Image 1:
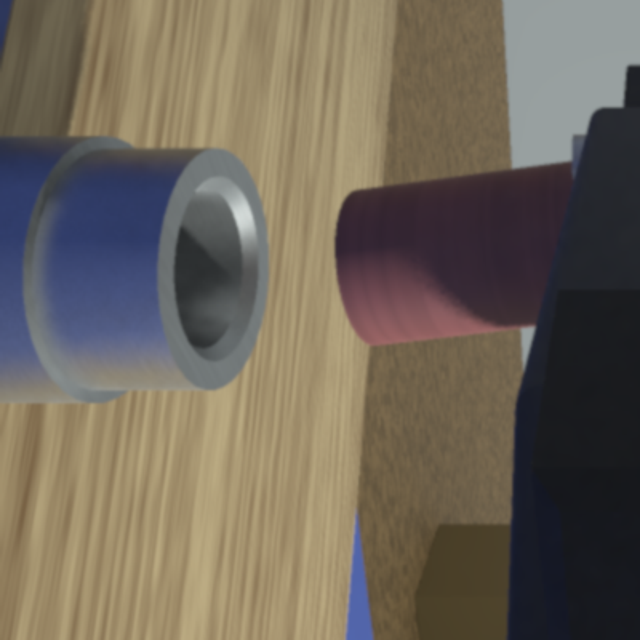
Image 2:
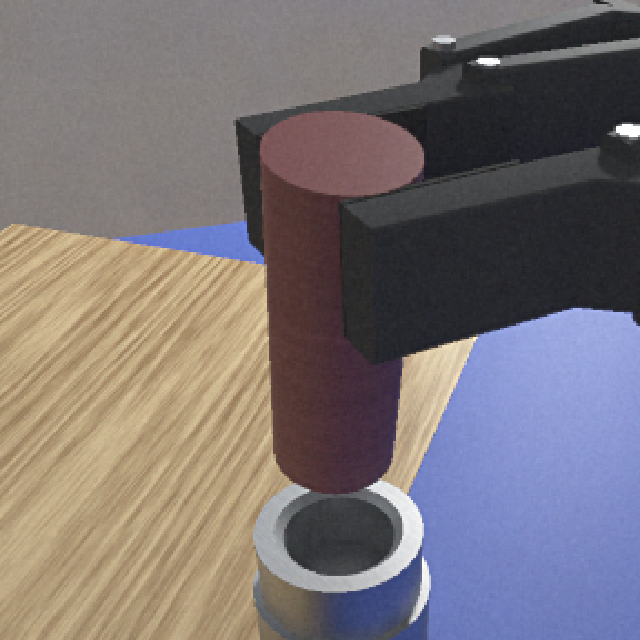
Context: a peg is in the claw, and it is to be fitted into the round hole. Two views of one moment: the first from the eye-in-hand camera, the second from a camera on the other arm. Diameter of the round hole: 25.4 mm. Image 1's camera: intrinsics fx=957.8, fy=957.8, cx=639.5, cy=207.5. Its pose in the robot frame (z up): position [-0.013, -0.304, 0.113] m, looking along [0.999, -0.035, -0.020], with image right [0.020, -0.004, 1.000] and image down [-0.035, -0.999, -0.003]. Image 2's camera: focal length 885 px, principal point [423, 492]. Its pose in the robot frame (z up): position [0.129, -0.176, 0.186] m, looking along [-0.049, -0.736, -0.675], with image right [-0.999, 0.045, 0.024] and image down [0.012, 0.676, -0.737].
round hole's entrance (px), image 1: [220, 268]
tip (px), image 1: [367, 267]
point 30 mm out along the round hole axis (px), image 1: [407, 268]
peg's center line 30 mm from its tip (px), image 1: [552, 243]
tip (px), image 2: [334, 448]
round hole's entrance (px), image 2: [339, 528]
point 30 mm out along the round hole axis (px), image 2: [333, 424]
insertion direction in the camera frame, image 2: [-0.02, 0.74, 0.68]
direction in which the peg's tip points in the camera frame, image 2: [-0.10, 0.64, 0.76]
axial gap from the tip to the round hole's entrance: 23.7 mm
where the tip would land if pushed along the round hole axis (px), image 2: [338, 529]
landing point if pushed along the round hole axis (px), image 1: [220, 267]

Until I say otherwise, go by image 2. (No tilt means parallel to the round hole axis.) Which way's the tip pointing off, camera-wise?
Away from the camera.

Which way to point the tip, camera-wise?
Toward the camera.

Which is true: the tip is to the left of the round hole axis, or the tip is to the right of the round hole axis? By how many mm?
left, 0.1 mm

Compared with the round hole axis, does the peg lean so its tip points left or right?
left

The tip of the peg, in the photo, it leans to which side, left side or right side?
left
